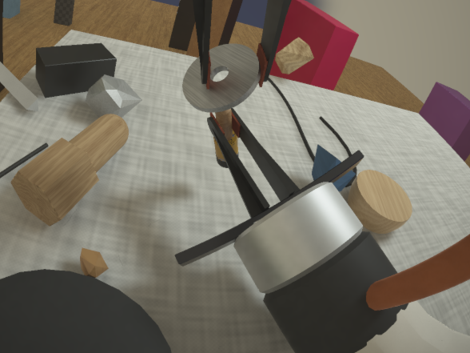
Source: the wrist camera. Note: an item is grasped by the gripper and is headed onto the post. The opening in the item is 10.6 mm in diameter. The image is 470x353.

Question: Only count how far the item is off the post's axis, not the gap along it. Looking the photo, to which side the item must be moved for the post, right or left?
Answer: Left

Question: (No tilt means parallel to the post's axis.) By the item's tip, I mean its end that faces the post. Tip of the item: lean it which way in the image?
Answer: Left

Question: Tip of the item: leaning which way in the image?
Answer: Right

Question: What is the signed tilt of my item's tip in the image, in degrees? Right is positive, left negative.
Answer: 18°
